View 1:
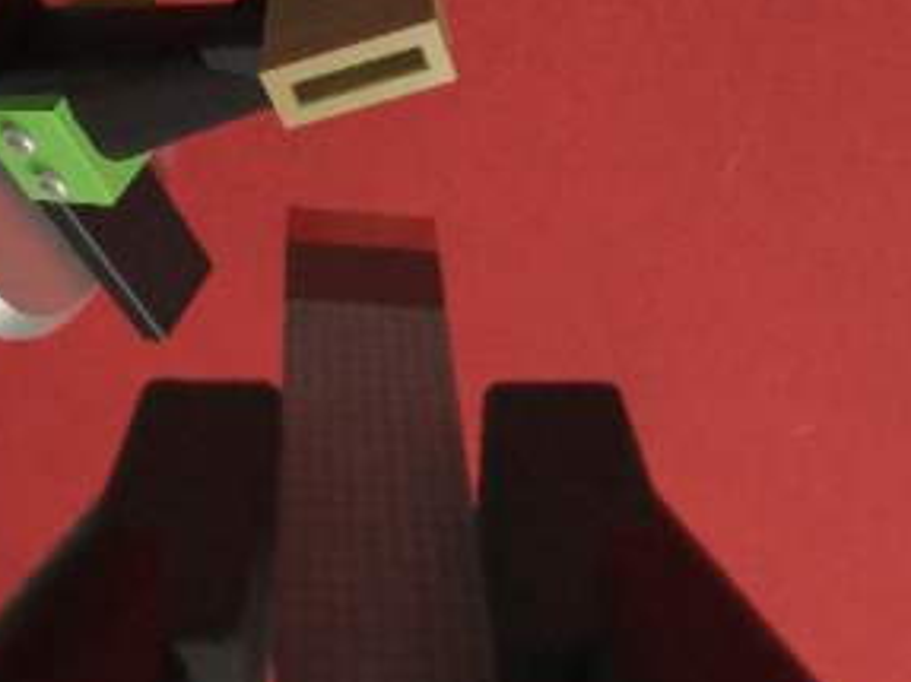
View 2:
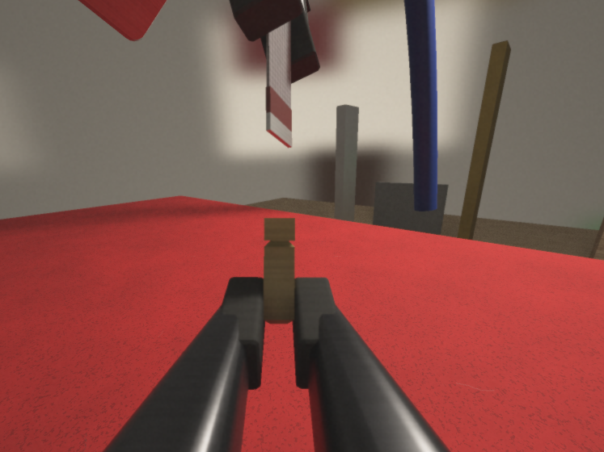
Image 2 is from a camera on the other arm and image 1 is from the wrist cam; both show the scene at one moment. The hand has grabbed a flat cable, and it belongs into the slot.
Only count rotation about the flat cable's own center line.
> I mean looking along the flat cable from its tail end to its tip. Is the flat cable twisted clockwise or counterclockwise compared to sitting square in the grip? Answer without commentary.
clockwise
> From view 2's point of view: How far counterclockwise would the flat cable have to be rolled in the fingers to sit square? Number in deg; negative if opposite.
-8
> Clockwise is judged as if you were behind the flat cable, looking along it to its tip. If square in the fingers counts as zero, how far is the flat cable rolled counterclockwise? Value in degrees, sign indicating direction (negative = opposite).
-8
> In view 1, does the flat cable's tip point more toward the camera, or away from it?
away
